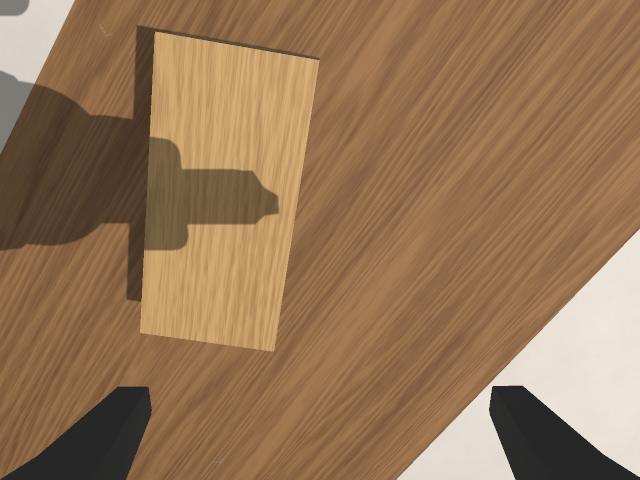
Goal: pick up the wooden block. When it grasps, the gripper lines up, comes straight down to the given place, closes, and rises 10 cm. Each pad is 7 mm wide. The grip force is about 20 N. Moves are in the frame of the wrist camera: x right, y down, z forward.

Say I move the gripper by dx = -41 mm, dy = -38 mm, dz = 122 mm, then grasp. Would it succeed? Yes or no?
Yes

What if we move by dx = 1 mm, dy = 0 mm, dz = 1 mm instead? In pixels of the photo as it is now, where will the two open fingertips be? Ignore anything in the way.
(156, 397) and (494, 396)

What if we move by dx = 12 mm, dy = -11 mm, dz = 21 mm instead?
(228, 328) and (512, 328)
